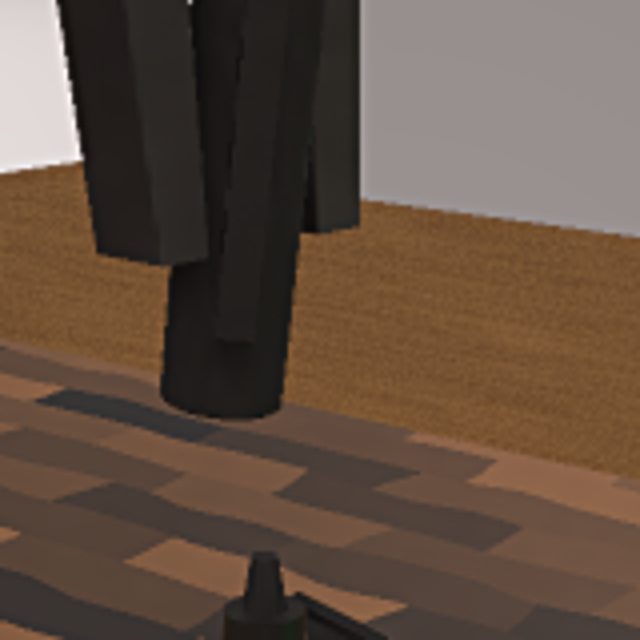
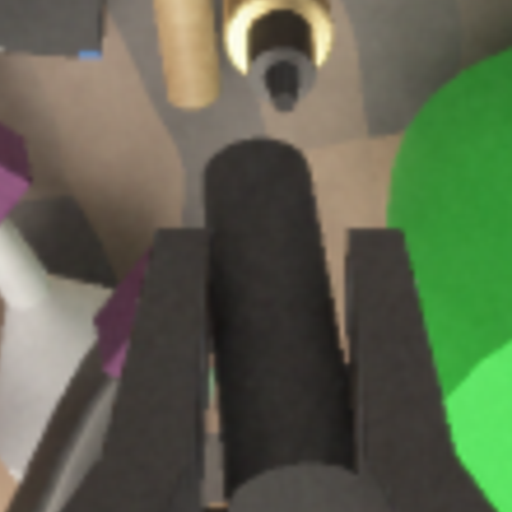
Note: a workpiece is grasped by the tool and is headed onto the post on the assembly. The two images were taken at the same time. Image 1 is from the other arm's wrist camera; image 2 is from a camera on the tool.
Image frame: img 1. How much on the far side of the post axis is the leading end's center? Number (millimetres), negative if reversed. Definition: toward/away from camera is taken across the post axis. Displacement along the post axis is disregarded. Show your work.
Img 1: leading end at [220, 401], post at [264, 555]
Img 2: leading end at [256, 176], post at [284, 103]
Let g be the gap along the axis, d the offset away from img 1's camera, and s the offset to the right in img 1
s ≈ -4.4 mm
In img 1 it looks 15.5 mm out along the axis: 0.93 g + 0.36 d = 15.5
In img 2 it looks 8.0 mm out along the axis: 0.58 g - 0.6 d + 0.56 s = 8.0
Solving: g = 17.0 mm, d = -1.0 mm
Final answer: -1.0
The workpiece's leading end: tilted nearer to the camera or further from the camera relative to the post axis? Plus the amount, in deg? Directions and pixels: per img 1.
further, 2°
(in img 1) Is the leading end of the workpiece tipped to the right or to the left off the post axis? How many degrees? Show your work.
Leading end at [220, 401]
30 mm back along its center line: [250, 95]
If it were straight, that would be at [216, 92]
The difference has a component of 33.2 px to the right
At about 10.66 px/mm, that's 33.2 / 10.66 = 3.1 mm
Its back end leans asin(3.1 / 30) = 6° that way, so its leading end points to the left
Final answer: left, 6°
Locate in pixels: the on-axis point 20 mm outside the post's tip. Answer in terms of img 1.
[264, 370]
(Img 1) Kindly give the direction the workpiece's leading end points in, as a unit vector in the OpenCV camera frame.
[-0.13, 0.92, 0.38]
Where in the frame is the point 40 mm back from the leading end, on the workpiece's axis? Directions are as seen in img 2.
[297, 489]
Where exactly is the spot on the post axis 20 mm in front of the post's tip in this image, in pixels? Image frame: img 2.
[293, 206]
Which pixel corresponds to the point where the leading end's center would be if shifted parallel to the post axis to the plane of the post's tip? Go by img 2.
[252, 91]
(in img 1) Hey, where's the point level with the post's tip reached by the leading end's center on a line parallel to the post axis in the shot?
[222, 559]
